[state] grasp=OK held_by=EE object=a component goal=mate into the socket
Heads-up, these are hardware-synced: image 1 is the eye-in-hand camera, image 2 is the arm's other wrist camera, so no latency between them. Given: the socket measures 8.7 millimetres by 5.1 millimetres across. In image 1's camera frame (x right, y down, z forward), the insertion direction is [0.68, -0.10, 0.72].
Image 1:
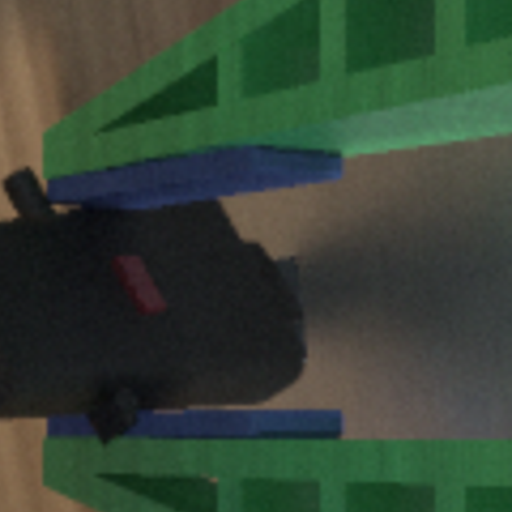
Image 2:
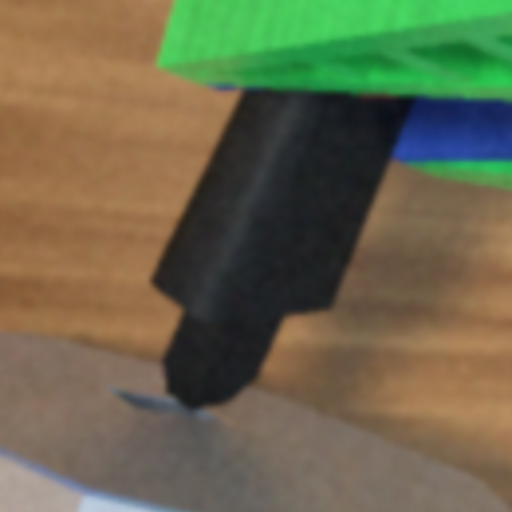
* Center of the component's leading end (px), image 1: [275, 291]
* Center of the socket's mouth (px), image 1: [276, 310]
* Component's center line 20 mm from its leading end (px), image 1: [165, 303]
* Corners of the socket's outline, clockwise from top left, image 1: [248, 263], [294, 256], [305, 359], [259, 364]
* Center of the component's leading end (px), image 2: [197, 398]
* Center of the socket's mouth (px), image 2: [169, 405]
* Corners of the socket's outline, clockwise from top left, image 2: [106, 387], [200, 403], [232, 423], [137, 407]
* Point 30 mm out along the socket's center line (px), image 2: [279, 33]
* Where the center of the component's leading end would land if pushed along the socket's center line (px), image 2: [193, 412]
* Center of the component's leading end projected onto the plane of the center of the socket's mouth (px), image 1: [284, 291]

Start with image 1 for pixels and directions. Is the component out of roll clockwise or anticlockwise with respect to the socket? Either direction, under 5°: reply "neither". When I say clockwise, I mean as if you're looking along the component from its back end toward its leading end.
Anticlockwise

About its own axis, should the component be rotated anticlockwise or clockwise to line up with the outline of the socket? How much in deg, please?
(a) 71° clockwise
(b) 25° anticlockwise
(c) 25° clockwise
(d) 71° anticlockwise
c

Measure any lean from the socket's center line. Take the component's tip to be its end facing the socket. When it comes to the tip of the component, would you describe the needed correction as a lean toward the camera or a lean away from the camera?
Toward

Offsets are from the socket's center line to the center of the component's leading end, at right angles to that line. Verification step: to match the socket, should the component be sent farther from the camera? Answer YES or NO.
YES

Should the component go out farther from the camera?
Yes

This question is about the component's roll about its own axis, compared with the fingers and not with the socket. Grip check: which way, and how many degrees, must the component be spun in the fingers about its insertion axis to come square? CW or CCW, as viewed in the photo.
CW 30°

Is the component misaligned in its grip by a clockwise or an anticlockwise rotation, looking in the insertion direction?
Anticlockwise
